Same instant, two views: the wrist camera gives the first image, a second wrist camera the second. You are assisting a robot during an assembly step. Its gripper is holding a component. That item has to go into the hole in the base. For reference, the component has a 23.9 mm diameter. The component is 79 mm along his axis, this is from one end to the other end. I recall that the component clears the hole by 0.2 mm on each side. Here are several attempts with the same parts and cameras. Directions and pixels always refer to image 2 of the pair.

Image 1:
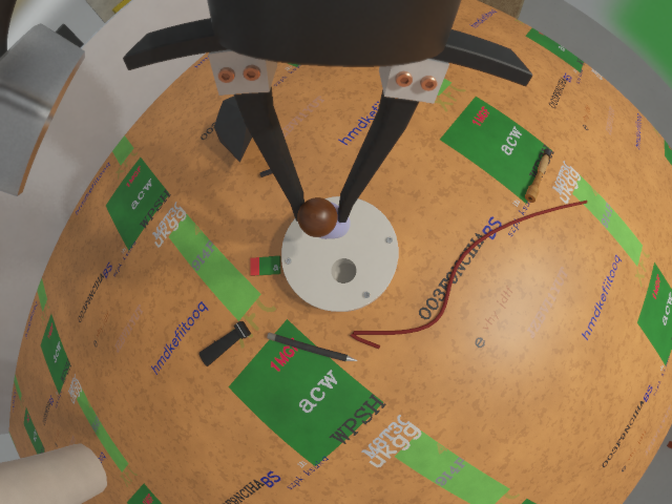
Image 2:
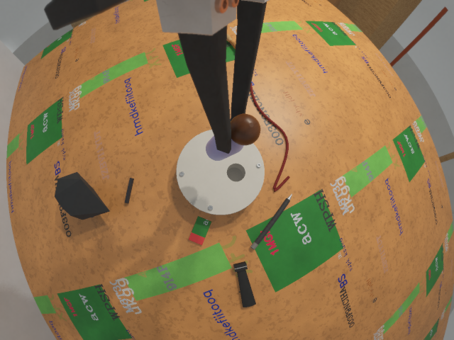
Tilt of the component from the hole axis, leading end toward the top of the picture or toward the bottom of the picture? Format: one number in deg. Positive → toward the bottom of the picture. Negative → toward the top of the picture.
-7
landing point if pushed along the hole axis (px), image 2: (216, 163)

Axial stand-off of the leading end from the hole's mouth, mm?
Hard to tell at this size: probably 45 to 71 mm. A closer look would settle it.

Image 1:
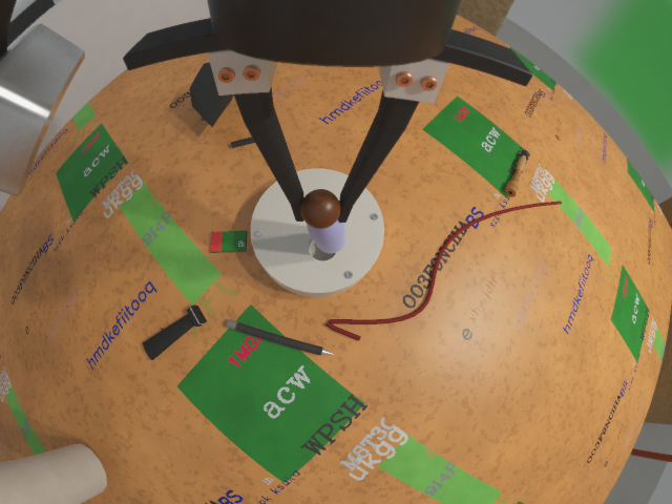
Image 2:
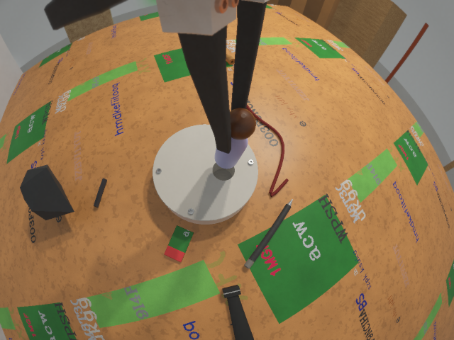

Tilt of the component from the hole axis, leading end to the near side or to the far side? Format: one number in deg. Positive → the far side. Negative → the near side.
9
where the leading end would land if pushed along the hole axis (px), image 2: (224, 165)

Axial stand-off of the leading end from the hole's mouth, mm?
Hard to tell at this size: probably 8 to 29 mm. A closer look would settle it.

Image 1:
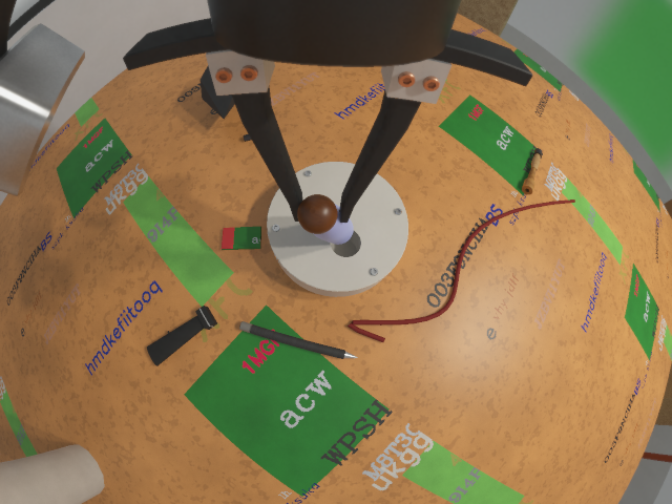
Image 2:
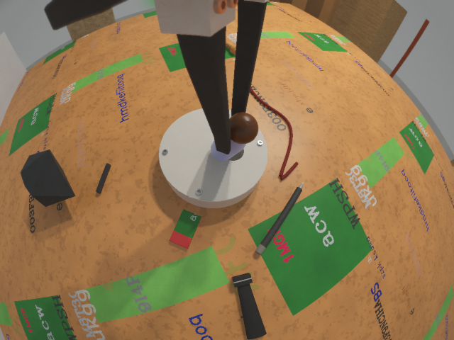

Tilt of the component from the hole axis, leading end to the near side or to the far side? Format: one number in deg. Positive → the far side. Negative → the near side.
18
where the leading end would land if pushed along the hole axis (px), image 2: (222, 151)
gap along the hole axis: 5 mm
